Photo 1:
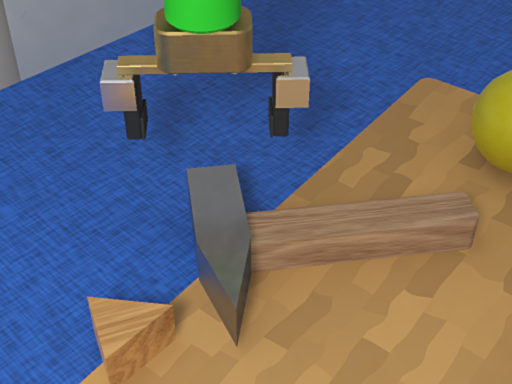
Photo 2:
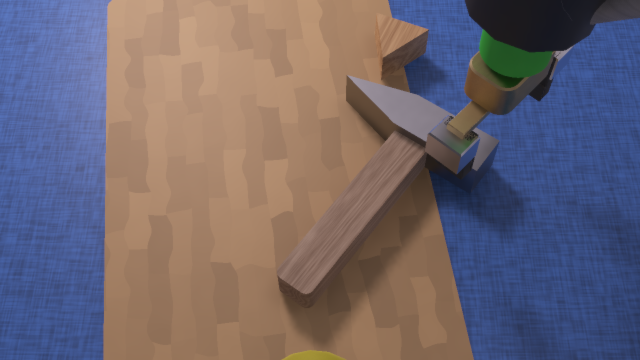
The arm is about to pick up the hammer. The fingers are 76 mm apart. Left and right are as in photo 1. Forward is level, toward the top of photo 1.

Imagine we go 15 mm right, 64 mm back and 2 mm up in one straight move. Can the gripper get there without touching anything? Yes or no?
Yes
